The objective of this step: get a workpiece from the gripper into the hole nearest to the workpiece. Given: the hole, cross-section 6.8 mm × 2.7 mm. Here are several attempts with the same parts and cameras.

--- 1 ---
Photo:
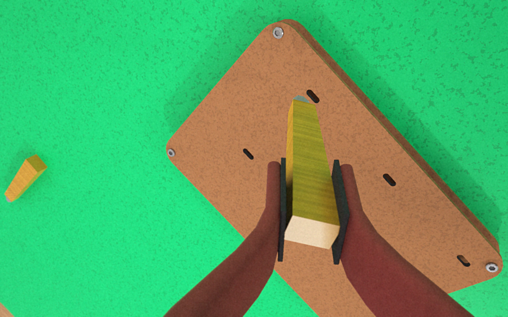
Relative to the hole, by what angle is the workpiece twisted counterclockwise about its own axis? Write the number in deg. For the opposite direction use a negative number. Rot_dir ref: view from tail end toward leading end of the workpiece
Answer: +25.7

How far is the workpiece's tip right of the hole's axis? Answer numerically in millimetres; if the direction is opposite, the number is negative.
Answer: -2.5

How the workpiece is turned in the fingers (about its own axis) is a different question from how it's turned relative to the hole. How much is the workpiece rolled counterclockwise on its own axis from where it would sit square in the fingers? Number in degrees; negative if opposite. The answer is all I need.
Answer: -14.2

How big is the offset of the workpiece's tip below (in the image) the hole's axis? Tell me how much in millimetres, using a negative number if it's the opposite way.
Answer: -2.4
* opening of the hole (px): [312, 96]
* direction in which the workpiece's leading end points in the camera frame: [0.06, -0.60, 0.80]

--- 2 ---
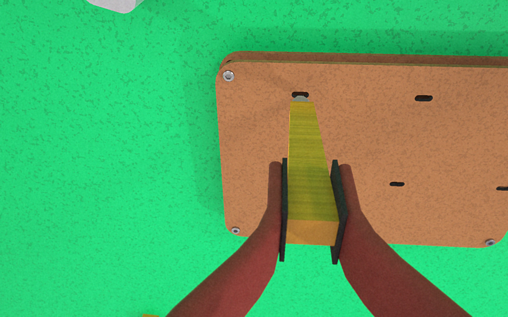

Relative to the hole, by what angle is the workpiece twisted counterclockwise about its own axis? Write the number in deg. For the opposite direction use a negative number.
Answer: 0.0

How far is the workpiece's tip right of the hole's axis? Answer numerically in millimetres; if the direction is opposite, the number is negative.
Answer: 0.0

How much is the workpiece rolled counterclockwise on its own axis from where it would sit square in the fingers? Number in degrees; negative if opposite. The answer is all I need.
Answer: 0.0

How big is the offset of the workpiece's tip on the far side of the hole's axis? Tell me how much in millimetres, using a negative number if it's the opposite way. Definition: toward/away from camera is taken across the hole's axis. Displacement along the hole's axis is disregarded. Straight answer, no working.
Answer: 0.0
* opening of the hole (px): [300, 94]
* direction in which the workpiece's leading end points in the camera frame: [0.06, -0.60, 0.80]

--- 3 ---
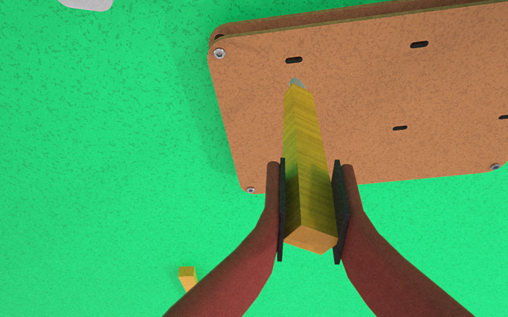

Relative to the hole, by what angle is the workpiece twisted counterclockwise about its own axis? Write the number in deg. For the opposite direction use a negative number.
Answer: -37.0

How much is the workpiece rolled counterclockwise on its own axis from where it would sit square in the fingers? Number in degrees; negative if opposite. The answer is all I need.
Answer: -30.2

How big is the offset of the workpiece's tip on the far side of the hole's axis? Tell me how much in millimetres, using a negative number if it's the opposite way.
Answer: +1.8
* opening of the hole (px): [293, 60]
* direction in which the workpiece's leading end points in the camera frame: [0.03, -0.72, 0.70]

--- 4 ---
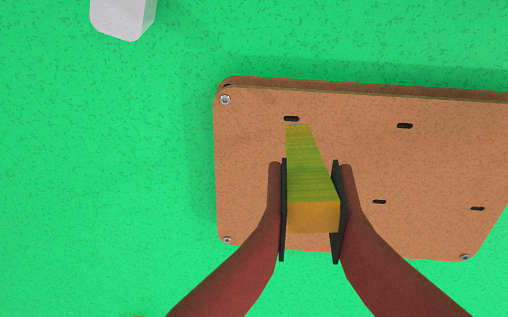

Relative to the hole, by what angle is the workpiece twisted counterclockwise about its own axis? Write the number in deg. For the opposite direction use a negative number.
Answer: +6.6

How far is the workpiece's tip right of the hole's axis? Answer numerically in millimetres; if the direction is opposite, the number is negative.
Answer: +1.6

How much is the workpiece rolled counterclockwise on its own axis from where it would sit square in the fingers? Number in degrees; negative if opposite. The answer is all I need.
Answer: +4.7

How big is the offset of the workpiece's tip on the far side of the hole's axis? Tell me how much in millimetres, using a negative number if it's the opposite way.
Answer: -1.1
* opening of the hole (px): [291, 118]
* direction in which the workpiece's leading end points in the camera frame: [0.04, -0.40, 0.92]

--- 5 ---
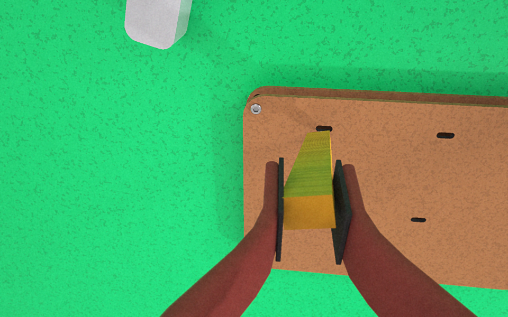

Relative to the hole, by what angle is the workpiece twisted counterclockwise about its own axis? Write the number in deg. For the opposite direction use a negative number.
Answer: +12.0

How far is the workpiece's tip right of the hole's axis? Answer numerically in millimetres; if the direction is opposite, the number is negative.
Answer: -1.7

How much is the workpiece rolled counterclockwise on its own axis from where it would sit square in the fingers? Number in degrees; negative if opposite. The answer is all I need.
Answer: +10.8

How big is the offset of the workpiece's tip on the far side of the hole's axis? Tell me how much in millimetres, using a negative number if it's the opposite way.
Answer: +0.8
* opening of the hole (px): [324, 128]
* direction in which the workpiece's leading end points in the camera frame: [0.21, -0.33, 0.92]

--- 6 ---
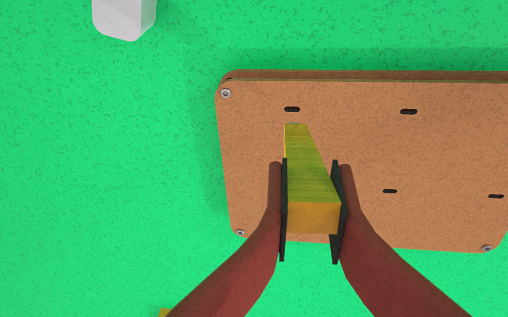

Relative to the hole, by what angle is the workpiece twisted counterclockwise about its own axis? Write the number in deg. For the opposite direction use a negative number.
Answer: -2.7

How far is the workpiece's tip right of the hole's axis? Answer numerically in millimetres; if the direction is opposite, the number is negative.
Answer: +0.9

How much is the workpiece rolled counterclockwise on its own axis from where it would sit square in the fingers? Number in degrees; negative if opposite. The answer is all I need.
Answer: -0.2

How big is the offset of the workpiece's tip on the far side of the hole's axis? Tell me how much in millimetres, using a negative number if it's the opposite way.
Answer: +1.0
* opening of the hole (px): [292, 109]
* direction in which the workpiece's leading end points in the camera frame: [0.03, -0.40, 0.91]

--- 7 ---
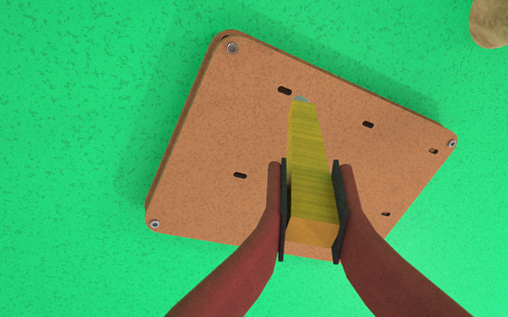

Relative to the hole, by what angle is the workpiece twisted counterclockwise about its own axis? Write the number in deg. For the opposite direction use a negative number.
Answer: +16.4

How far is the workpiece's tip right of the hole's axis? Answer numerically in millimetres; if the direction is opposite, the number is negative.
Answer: +2.6

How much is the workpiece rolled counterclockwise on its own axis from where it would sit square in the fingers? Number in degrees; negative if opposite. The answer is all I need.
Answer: -10.9

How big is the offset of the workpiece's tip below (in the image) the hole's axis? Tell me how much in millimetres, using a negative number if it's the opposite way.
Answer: -1.3
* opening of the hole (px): [284, 90]
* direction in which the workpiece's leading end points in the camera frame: [0.06, -0.60, 0.80]

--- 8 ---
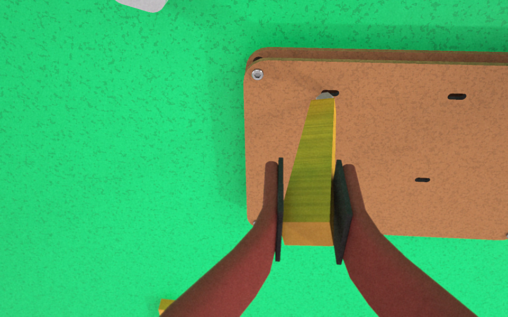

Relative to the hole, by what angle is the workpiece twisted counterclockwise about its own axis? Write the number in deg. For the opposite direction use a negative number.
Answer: +13.7

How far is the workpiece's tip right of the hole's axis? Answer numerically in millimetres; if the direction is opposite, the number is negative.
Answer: -1.8

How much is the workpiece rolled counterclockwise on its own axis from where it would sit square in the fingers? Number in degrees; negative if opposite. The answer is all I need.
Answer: +13.6

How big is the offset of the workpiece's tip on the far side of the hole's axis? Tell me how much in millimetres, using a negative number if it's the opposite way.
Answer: -0.6
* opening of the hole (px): [330, 93]
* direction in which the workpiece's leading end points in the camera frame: [0.21, -0.62, 0.76]
